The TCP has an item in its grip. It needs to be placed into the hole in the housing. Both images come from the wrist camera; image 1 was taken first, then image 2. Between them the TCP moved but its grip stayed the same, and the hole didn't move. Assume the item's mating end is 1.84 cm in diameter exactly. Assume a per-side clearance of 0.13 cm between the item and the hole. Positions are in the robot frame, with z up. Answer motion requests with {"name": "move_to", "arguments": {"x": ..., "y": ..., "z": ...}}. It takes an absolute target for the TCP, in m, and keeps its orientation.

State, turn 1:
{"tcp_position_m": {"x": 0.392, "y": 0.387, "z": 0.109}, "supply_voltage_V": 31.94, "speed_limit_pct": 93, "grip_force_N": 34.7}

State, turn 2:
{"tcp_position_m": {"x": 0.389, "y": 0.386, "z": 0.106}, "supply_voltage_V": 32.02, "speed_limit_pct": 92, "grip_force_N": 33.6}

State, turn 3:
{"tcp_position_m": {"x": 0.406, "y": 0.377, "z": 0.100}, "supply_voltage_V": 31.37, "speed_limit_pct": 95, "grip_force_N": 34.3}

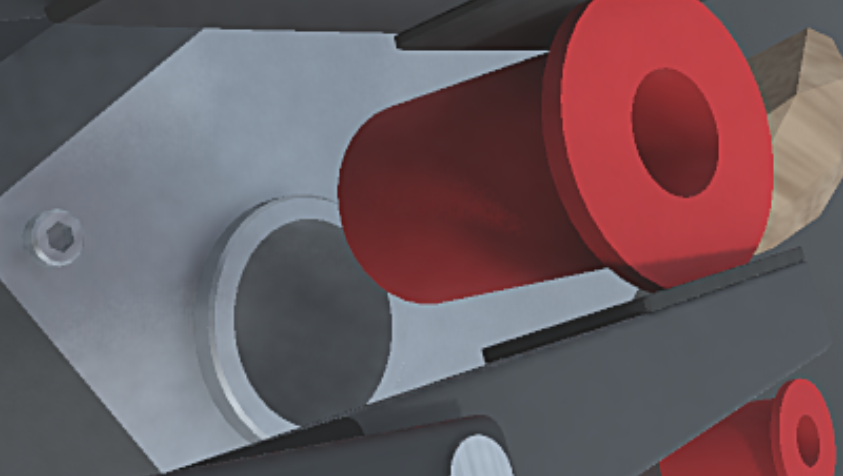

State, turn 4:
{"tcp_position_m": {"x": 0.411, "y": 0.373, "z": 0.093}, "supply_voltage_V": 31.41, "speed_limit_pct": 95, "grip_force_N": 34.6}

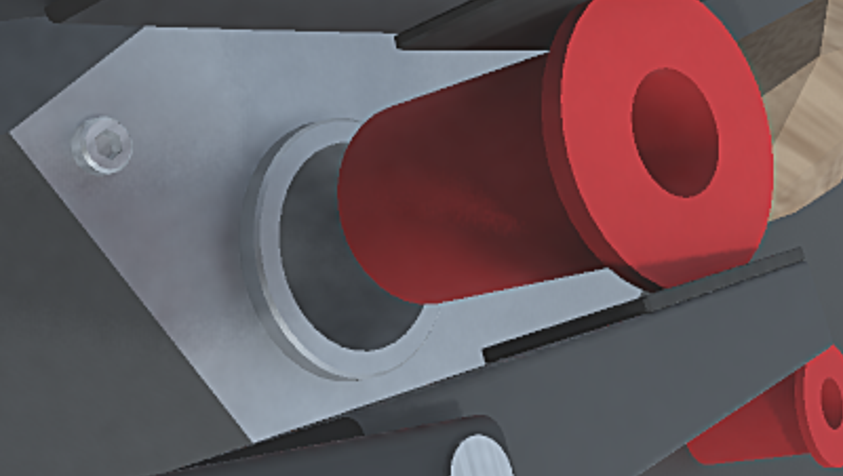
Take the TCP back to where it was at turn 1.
{"name": "move_to", "arguments": {"x": 0.392, "y": 0.387, "z": 0.109}}
